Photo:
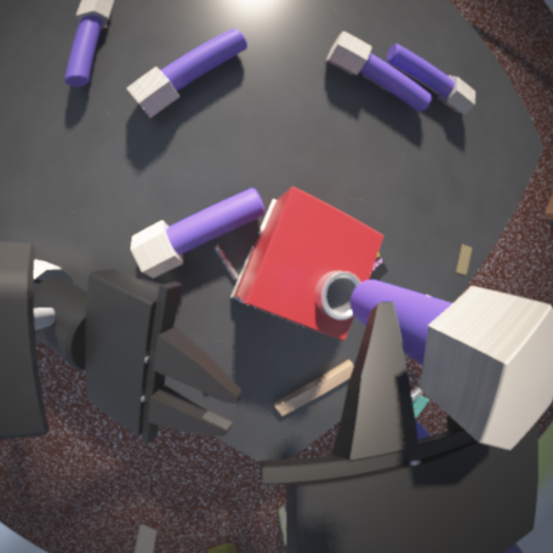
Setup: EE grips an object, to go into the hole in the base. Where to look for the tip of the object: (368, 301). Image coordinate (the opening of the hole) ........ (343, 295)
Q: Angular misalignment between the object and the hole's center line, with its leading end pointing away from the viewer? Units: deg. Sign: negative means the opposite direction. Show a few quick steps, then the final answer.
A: Leading end at (368, 301)
50 mm back along its center line: (414, 323)
If it were straight, that would be at (426, 316)
The difference has a component of 8.9 px toward the viewer
At about 1.51 px/mm, that's 8.9 / 1.51 = 5.9 mm
Its rear end leans asin(5.9 / 50) = 7° that way, so its leading end points away from the viewer
Final answer: 7
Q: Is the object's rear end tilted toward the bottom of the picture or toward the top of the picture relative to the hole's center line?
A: down
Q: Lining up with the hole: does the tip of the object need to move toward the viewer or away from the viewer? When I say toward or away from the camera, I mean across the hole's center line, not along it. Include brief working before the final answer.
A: Leading end at (368, 301), hole at (343, 295)
Gap along the axis ≈ 36.9 mm
Pushed straight in, it lands at (341, 294)
Its miss has a component of 3.1 px toward the viewer
Scale that way ≈ 1.21 px/mm
Offset = 3.1 / 1.21 = 2.6 mm
Final answer: away
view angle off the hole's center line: 29°
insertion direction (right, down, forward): [-0.14, -0.08, 0.99]
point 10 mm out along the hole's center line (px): (350, 297)
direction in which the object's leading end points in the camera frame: [0.00, -0.14, 0.99]
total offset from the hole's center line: 2.6 mm
